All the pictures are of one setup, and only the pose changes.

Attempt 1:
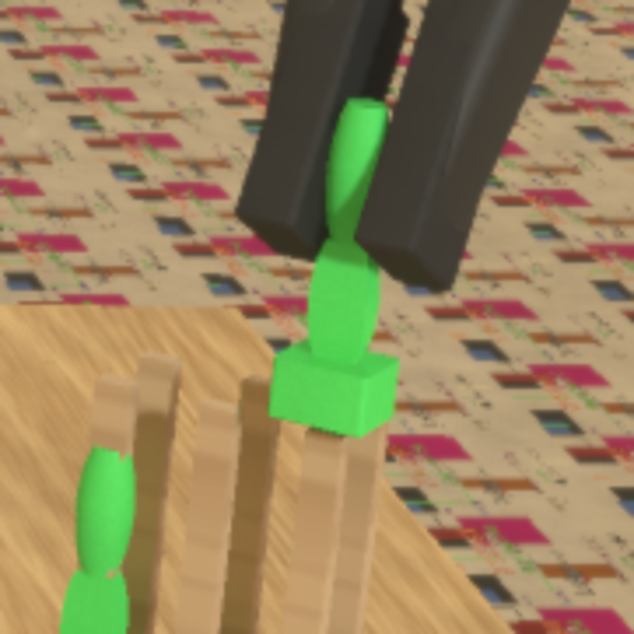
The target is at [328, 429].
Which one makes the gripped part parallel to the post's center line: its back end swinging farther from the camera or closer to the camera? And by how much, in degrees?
0°

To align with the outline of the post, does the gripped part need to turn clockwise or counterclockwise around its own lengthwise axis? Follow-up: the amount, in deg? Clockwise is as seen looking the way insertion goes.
0°

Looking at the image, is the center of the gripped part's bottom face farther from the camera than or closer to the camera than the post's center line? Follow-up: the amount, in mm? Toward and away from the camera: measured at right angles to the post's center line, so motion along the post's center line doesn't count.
0.0 mm

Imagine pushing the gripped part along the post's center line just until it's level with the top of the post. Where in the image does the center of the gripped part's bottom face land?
[328, 429]

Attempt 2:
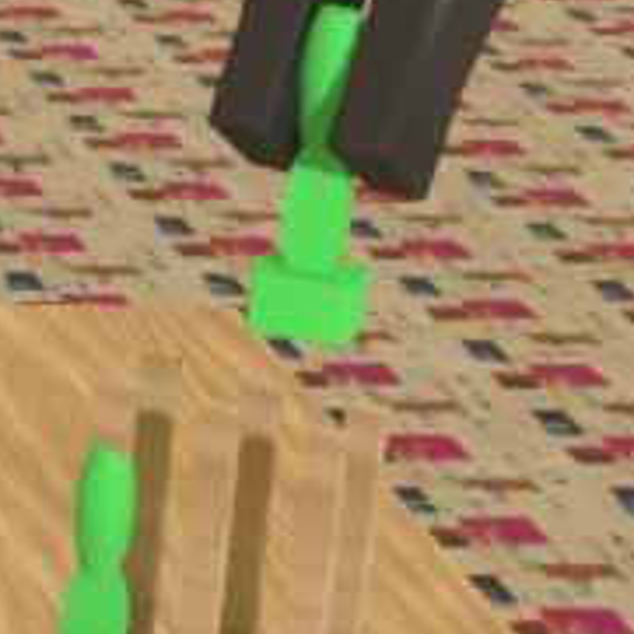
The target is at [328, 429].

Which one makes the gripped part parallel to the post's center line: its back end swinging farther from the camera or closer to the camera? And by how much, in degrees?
0°

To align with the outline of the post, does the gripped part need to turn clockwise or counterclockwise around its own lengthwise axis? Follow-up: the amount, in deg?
11° clockwise

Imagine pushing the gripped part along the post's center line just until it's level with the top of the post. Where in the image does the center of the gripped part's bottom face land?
[292, 425]

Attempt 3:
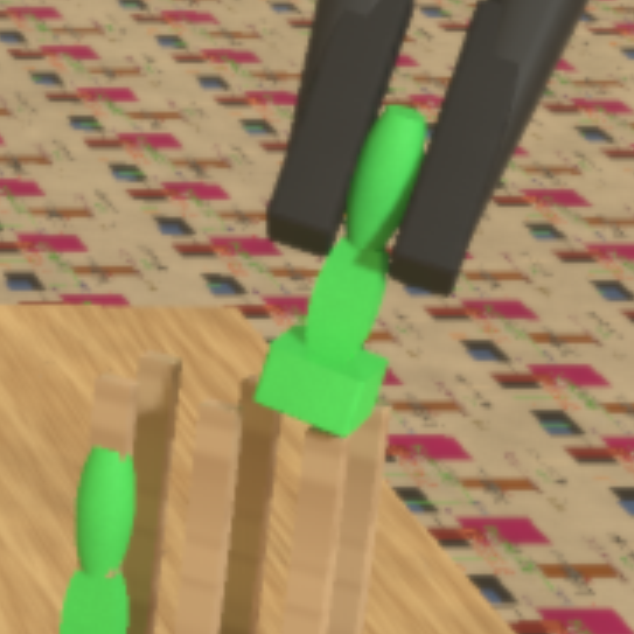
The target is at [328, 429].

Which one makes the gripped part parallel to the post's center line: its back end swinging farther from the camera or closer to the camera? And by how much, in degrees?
4° farther

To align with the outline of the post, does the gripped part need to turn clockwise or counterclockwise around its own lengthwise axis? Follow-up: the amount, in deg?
6° clockwise

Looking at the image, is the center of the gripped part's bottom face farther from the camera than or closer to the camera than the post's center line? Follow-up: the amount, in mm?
1.0 mm farther

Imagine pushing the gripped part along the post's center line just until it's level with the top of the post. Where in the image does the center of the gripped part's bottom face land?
[309, 425]

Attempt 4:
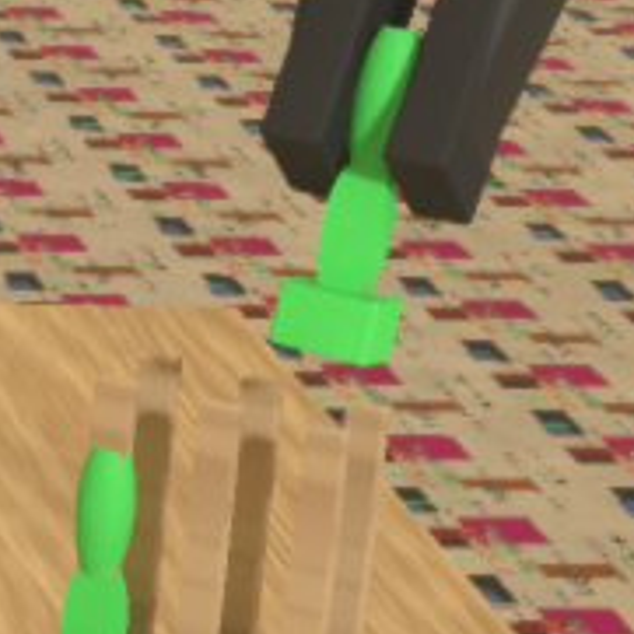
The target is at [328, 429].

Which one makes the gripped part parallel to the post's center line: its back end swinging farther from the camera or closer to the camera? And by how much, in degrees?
10° closer

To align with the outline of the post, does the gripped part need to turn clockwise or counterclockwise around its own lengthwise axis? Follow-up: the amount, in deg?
3° clockwise

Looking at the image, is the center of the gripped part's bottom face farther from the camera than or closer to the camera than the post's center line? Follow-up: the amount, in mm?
3.1 mm closer

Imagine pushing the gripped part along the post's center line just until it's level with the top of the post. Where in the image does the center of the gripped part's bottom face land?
[319, 435]

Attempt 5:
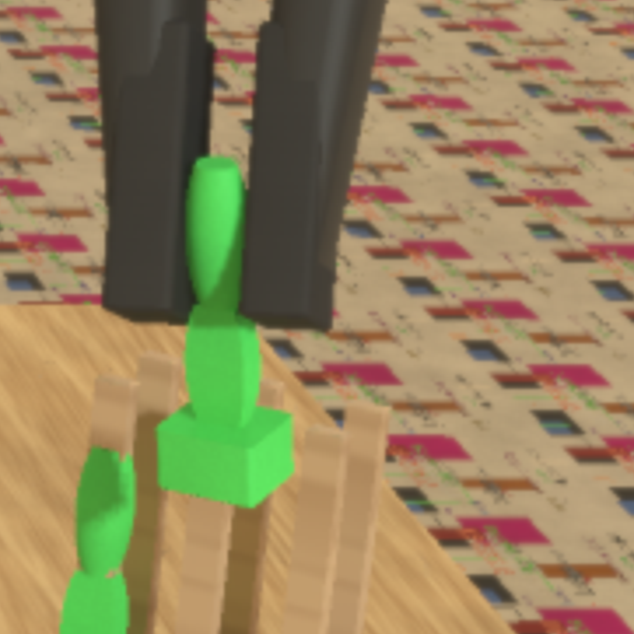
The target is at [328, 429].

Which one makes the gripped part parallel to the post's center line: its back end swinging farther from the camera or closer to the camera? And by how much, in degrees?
7° farther

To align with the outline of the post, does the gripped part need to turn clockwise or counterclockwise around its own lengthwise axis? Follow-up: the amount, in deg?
3° counterclockwise

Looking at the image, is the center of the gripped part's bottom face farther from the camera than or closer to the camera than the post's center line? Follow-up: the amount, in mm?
31.3 mm closer

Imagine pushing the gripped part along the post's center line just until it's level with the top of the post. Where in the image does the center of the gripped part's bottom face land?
[224, 498]

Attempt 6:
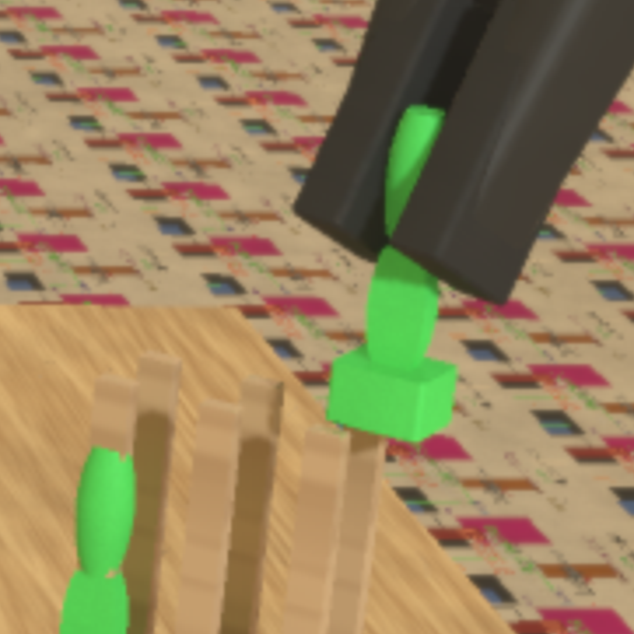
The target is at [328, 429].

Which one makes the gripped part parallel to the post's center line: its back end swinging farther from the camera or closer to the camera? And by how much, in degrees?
0°

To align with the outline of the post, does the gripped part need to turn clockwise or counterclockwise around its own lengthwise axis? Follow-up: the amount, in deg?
2° counterclockwise

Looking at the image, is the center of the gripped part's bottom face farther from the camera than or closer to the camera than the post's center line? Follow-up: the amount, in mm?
4.4 mm farther

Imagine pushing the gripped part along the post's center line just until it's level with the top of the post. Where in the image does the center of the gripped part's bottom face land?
[387, 425]

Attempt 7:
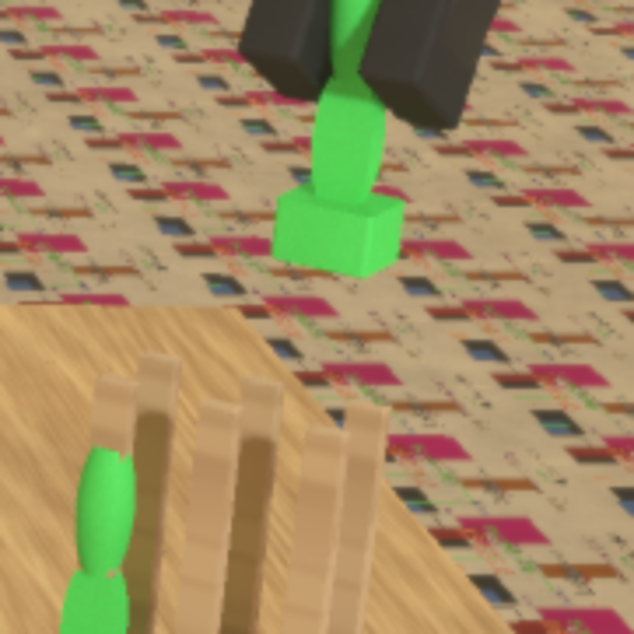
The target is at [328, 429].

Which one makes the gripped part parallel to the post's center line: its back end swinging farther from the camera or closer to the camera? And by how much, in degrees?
0°

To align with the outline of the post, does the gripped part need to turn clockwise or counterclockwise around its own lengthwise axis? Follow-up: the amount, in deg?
0°

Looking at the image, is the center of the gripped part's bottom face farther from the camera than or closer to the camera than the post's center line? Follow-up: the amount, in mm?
1.0 mm farther

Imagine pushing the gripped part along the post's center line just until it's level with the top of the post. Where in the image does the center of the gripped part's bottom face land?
[314, 425]
